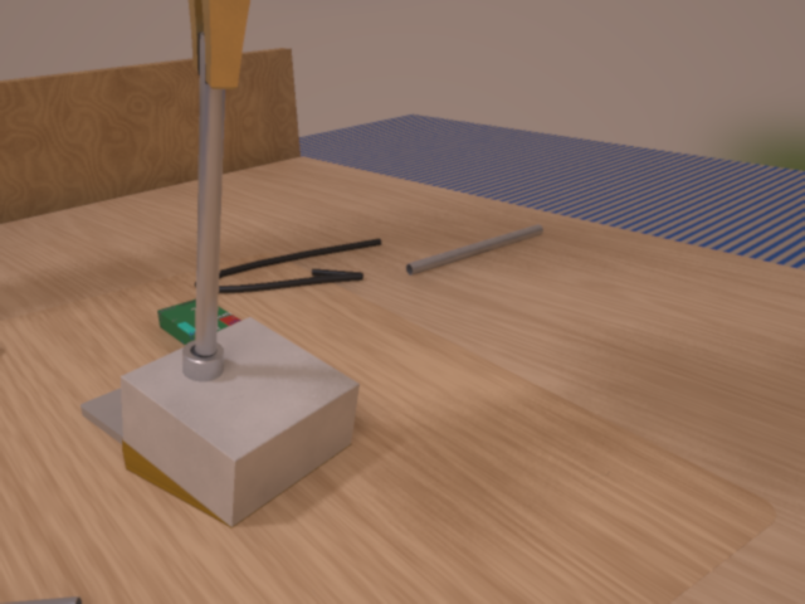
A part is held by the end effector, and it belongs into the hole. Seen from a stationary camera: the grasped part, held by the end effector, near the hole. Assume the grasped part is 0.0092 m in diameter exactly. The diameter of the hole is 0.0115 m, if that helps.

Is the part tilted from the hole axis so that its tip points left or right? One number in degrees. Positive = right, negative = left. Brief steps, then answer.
Tip at (205, 349)
50 mm back along its center line: (208, 249)
If it were straight, that would be at (208, 249)
The difference has a component of 0.1 px right
At about 2.52 px/mm, that's 0.1 / 2.52 = 0.0 mm
Its back end leans asin(0.0 / 50) = 0° that way
So: 0
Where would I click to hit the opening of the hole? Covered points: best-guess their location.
(203, 350)
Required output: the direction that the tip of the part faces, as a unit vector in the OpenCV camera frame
[-0.15, 0.85, 0.51]
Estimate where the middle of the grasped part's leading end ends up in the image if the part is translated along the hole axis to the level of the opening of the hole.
(205, 349)
